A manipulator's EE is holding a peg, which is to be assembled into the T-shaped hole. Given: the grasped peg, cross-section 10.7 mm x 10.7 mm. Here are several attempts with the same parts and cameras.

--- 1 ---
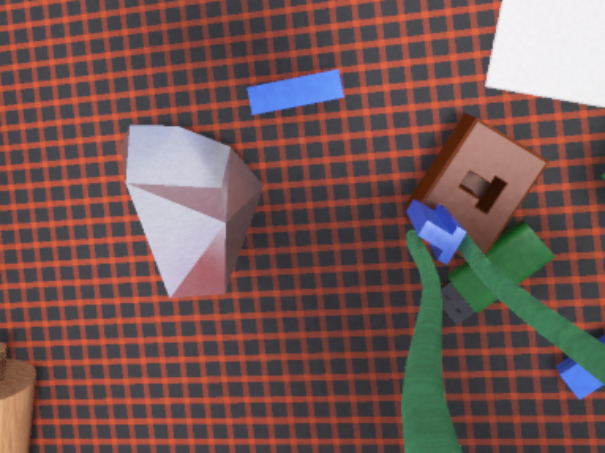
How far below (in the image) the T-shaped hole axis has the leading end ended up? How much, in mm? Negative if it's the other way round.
+8.8
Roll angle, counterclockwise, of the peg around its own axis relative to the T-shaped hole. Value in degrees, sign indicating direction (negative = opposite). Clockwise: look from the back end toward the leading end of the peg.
+2
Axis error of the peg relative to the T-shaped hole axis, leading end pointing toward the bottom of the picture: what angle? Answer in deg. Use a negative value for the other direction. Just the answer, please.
+3
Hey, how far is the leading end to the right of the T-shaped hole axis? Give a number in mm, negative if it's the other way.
-18.4
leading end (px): (424, 213)
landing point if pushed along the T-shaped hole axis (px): (423, 212)

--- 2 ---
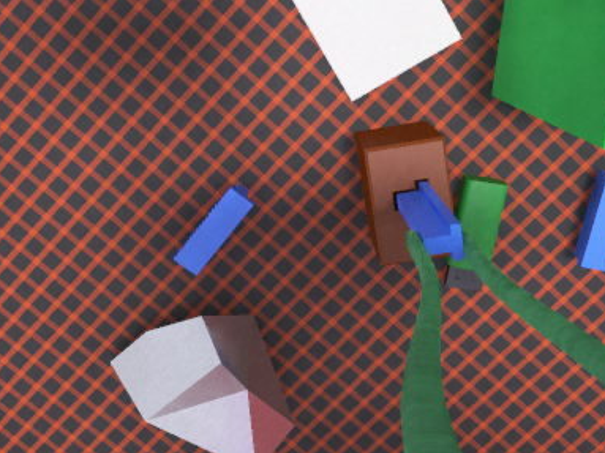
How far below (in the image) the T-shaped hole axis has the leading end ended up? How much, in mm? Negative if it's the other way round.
-0.3
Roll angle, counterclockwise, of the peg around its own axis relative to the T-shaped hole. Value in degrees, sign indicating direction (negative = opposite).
0
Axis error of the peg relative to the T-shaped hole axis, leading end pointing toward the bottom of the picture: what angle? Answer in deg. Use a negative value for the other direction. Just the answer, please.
0
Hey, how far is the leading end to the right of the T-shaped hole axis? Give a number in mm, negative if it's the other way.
+0.2
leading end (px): (412, 198)
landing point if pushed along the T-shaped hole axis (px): (412, 198)
